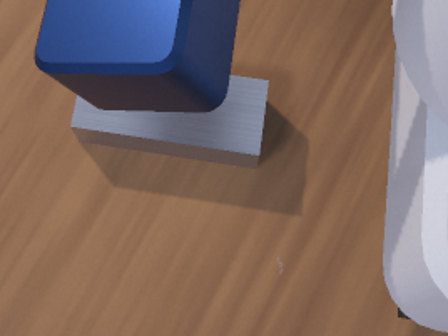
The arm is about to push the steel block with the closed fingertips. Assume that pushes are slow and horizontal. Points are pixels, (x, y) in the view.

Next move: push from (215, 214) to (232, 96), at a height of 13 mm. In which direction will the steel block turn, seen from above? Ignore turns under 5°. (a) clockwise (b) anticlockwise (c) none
b

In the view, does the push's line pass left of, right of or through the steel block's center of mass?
Right of it

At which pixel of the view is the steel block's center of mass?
(171, 111)

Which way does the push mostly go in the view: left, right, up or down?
up
